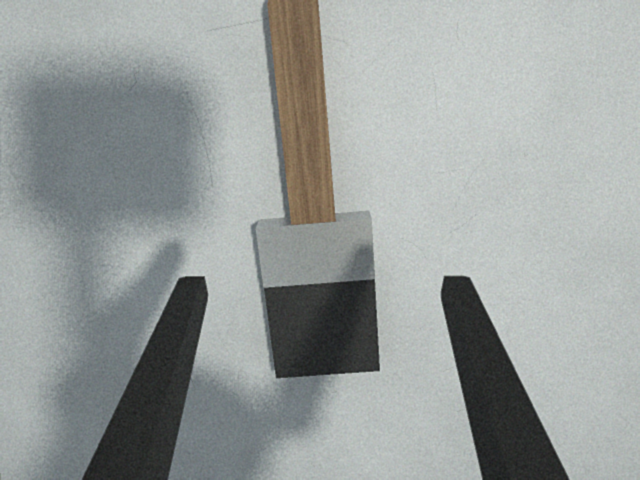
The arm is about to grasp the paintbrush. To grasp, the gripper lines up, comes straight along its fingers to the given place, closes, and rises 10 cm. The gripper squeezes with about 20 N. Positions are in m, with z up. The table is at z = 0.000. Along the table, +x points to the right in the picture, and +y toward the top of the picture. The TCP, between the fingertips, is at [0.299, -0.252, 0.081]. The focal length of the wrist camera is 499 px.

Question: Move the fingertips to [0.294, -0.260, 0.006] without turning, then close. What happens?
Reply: It's held firmly, and lifts cleanly.

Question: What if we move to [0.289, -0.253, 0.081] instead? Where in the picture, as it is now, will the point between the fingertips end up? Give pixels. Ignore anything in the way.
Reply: [287, 288]

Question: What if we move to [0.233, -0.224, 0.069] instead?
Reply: [84, 173]

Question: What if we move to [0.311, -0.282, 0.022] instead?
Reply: [352, 294]

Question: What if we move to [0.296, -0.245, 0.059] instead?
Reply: [314, 235]

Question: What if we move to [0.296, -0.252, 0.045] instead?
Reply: [315, 241]

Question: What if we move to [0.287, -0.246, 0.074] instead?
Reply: [279, 254]

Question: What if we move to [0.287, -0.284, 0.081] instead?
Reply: [281, 388]

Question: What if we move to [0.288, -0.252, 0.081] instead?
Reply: [281, 284]
